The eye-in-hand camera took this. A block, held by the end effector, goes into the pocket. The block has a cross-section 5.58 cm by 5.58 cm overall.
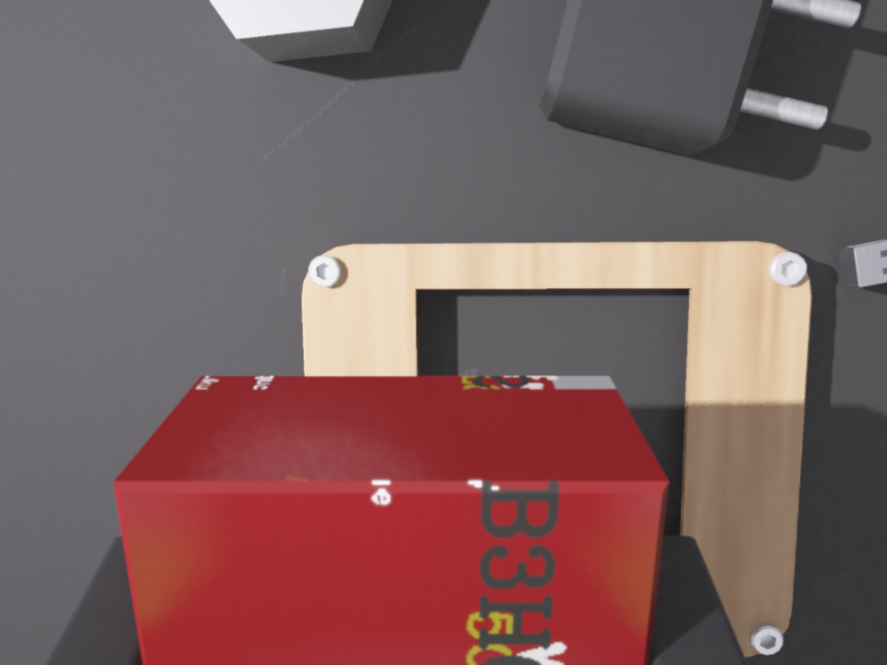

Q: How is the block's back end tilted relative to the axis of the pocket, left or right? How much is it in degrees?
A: 4 deg right
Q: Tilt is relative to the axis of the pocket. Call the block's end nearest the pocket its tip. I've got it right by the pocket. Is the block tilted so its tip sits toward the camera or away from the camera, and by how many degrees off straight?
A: Tip toward the camera, 10°
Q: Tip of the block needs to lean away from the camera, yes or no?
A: Yes
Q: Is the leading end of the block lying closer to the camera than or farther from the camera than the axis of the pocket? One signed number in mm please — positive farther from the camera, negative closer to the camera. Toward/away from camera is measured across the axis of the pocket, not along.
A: 6.7
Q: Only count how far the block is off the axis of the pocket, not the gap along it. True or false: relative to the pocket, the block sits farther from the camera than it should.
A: True
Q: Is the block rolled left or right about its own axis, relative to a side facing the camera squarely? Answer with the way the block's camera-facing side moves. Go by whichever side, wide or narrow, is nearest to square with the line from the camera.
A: Left
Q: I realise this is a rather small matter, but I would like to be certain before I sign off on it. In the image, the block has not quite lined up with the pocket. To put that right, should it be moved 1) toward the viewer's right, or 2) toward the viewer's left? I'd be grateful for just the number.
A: 1
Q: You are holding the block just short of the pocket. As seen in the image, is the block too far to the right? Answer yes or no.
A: No
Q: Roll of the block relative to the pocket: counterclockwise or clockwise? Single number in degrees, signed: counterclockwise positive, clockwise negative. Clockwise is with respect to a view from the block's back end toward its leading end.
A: -1
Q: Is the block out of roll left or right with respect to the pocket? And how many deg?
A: 1 deg right
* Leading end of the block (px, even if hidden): (408,546)
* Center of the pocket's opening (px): (550,422)
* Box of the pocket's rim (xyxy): [415, 287, 692, 551]
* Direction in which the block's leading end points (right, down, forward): [0.00, -0.32, 0.95]
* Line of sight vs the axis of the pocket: 16 deg
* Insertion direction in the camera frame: [0.07, -0.14, 0.99]
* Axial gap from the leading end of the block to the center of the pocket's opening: 48.9 mm
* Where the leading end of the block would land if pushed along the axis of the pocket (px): (435,448)
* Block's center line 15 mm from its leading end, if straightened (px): (394,596)
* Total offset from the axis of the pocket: 25.2 mm
